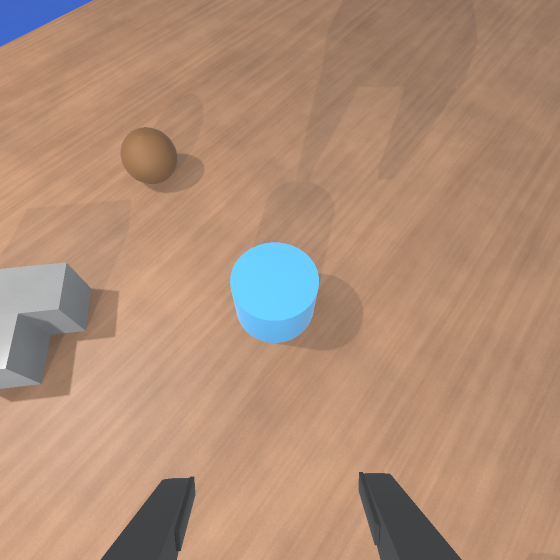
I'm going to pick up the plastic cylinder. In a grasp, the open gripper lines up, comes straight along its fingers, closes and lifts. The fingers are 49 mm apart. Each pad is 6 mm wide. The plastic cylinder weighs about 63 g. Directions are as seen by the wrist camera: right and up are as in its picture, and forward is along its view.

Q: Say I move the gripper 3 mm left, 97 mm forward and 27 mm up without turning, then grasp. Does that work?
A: No
